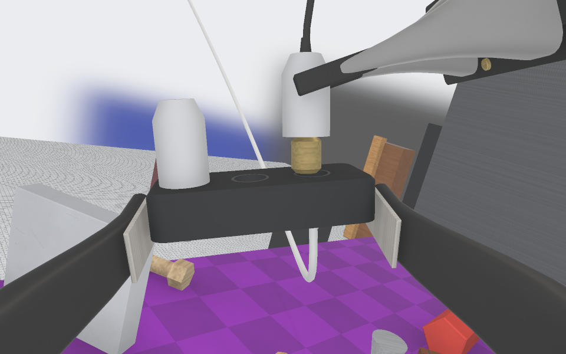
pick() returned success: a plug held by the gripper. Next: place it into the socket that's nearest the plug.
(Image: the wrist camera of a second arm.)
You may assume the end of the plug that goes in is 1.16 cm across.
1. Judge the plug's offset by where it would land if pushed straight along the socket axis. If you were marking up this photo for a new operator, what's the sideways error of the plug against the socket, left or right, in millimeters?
Left, 2.2 mm
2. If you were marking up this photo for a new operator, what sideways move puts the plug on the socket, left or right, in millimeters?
Right, 2.2 mm
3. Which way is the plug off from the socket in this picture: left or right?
left
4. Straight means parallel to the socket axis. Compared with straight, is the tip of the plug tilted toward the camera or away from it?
The tip is tilted 4.3° toward the camera.
